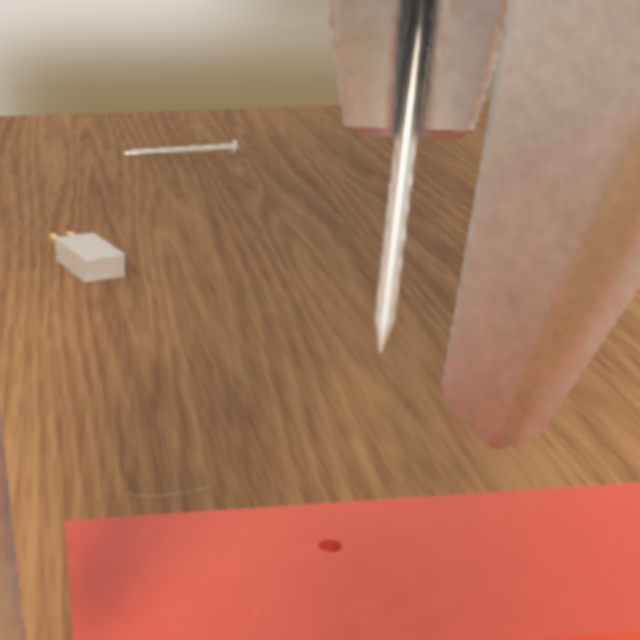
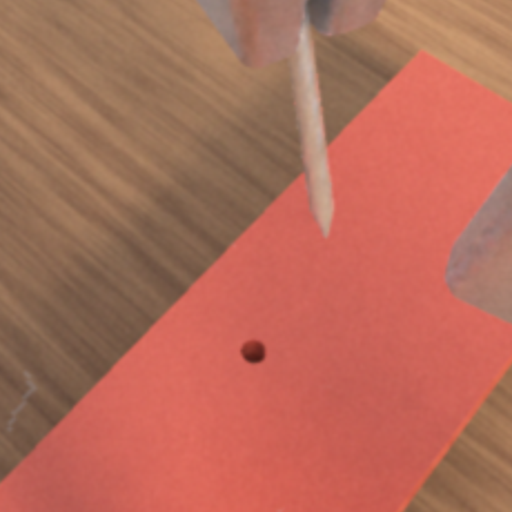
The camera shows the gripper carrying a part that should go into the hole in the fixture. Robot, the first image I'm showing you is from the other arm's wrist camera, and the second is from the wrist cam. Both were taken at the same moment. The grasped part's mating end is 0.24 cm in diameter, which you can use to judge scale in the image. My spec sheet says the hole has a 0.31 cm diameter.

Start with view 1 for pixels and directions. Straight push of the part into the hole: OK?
Not yet. Swing the part's back end 2° left and 22° to the near side, pivoting on its tip. Move the part 4 mm left and 4 mm to the far side. Then guide it straight in.
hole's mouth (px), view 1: [330, 545]
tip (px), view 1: [380, 352]
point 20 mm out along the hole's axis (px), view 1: [340, 405]
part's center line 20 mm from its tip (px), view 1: [402, 171]
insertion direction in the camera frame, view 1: [0.02, 0.87, 0.50]
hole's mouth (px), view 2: [253, 351]
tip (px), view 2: [325, 236]
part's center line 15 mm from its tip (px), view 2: [308, 112]
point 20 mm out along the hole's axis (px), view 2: [262, 267]
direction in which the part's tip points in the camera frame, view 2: [0.17, 0.86, 0.48]
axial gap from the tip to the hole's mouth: 29 mm
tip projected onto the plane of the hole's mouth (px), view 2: [303, 364]
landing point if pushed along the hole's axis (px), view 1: [361, 566]
